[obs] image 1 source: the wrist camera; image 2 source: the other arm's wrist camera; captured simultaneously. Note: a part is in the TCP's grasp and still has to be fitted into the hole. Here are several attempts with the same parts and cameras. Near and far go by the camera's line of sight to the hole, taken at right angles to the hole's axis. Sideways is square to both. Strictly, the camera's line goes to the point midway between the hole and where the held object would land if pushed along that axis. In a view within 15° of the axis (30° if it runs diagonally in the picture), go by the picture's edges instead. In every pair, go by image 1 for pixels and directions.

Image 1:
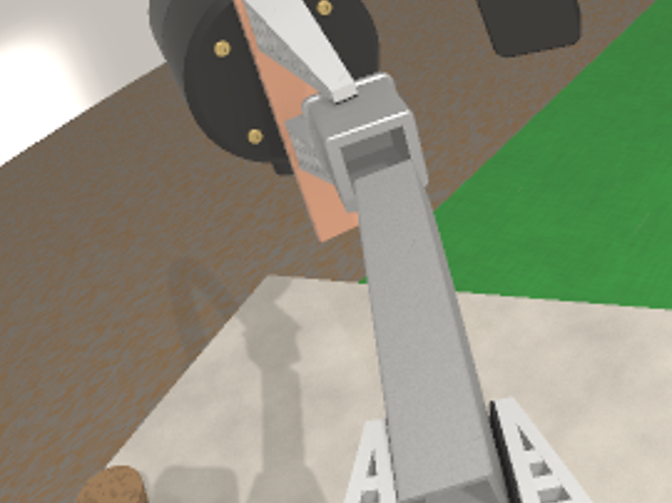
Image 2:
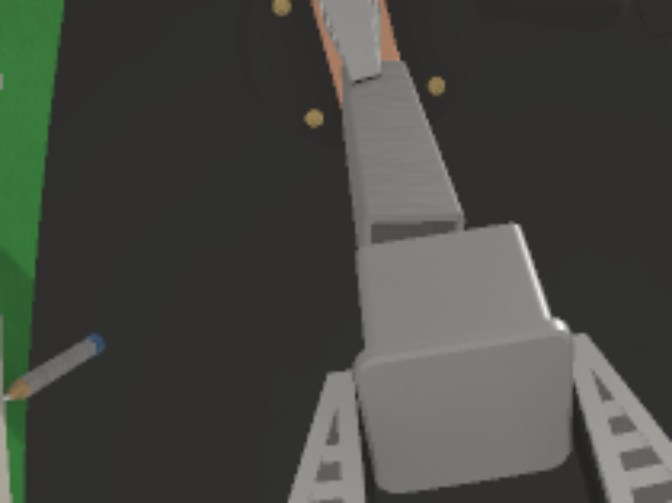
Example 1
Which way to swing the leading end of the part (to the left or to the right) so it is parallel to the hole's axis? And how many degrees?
10° left
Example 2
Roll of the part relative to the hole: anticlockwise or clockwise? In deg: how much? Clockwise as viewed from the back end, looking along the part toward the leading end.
8° anticlockwise
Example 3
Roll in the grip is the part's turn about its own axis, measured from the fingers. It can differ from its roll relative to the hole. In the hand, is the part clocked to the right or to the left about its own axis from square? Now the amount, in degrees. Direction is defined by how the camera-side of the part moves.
14° left
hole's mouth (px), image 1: (379, 164)
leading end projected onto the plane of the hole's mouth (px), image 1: (382, 175)
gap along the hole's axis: 9 mm

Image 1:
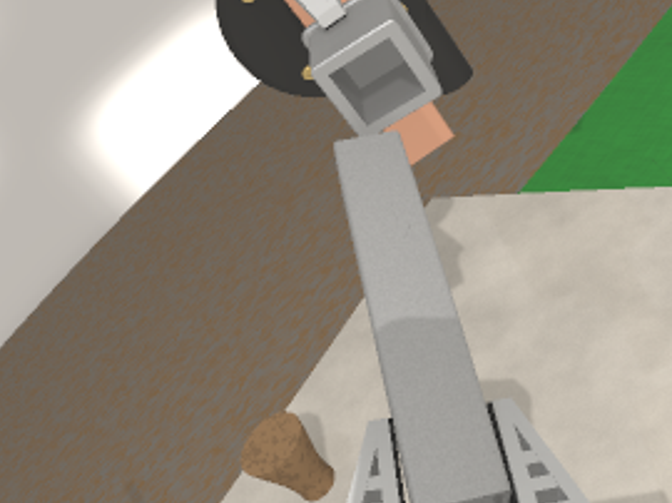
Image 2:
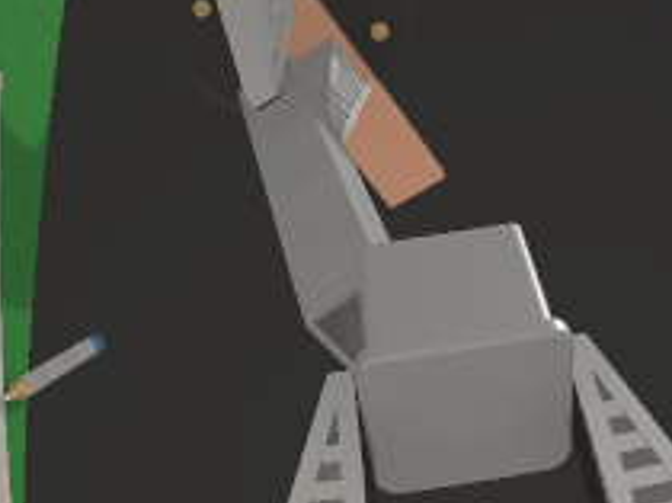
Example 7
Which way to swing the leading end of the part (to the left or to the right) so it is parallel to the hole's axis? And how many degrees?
3° right
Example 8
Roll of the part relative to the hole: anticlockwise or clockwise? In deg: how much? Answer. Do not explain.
25° clockwise
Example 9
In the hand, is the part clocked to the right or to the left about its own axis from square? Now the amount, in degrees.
0°
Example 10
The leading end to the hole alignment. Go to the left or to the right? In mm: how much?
6 mm right
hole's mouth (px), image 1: (377, 82)
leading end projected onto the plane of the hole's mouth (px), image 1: (366, 142)
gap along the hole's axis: 9 mm

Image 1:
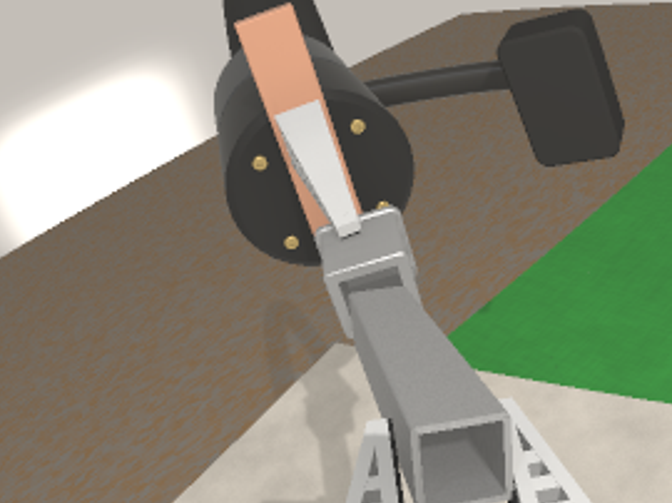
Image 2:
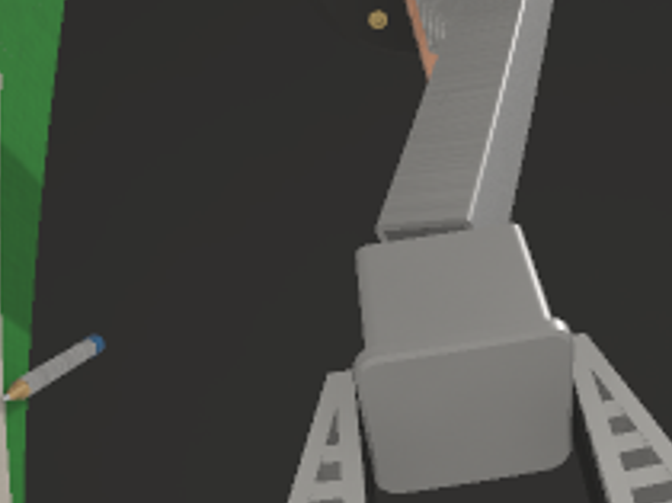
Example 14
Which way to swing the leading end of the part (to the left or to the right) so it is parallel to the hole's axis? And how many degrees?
5° right
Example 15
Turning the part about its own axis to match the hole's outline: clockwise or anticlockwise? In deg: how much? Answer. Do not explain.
12° anticlockwise
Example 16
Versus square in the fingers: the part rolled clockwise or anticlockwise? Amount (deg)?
3° clockwise
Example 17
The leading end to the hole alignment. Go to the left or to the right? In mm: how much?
0 mm
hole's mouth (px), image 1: (375, 298)
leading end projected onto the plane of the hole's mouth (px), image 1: (376, 297)
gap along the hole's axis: 9 mm

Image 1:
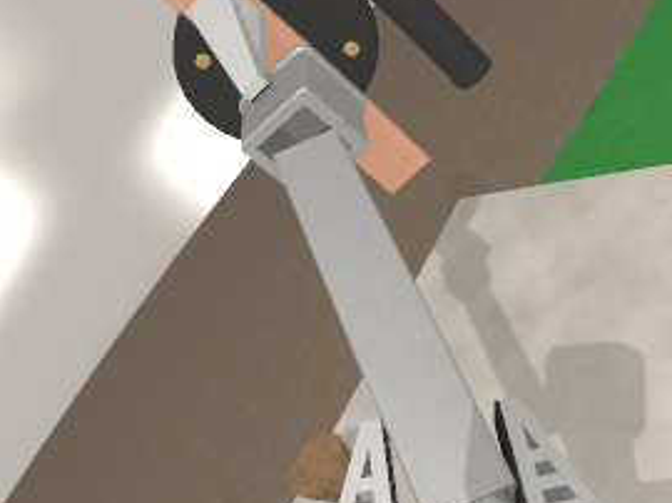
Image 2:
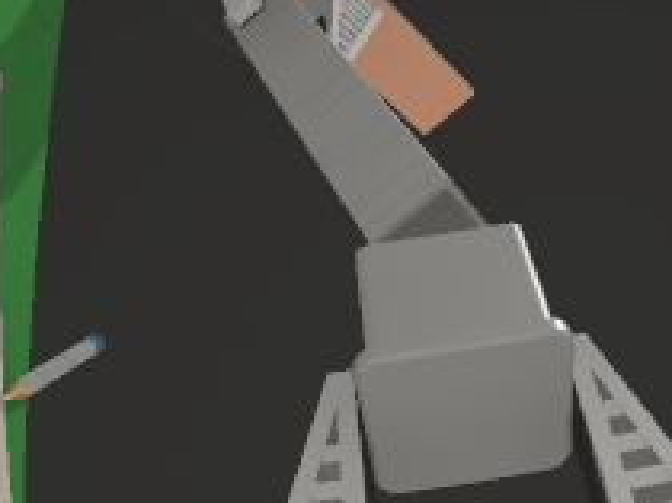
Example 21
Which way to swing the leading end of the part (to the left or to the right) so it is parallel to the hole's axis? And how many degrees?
15° right
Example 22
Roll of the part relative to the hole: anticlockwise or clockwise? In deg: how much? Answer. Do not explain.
27° clockwise
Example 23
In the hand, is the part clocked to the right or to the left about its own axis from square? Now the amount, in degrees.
6° left
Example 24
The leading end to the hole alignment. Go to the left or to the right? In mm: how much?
2 mm left
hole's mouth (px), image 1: (304, 147)
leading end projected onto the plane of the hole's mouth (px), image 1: (311, 140)
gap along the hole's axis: 11 mm

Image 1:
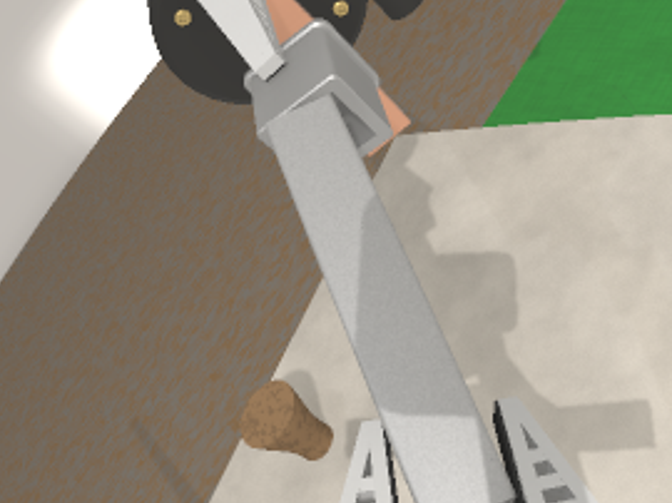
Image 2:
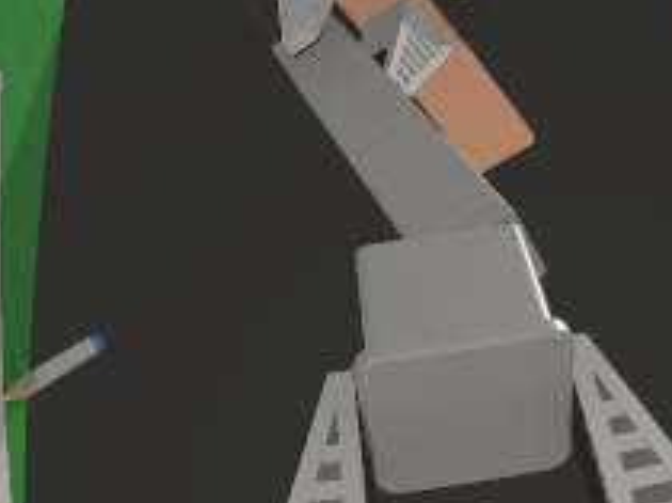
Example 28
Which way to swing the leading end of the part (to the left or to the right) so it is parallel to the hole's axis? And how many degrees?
8° right
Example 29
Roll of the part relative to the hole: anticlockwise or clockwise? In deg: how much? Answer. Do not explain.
21° clockwise
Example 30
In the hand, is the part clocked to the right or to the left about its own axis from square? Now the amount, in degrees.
7° left
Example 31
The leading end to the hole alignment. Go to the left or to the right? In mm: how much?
4 mm right
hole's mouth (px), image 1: (326, 134)
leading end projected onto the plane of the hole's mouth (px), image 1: (304, 117)
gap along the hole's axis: 4 mm

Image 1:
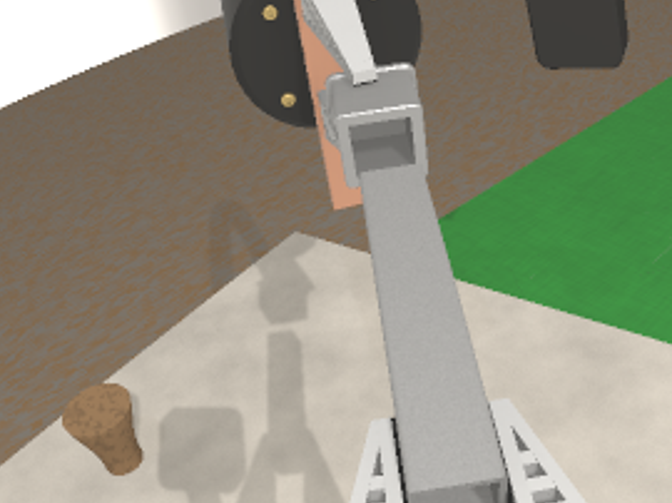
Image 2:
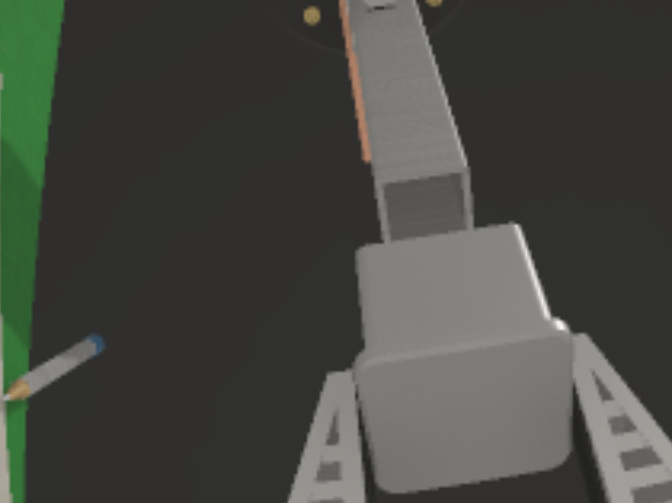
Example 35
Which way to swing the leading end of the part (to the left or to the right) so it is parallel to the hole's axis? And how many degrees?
0°
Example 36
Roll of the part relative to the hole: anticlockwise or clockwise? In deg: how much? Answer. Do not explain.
0°
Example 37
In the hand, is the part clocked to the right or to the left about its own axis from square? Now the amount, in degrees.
0°
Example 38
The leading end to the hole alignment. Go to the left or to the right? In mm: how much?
0 mm
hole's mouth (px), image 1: (383, 148)
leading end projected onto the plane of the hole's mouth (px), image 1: (383, 148)
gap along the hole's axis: 21 mm
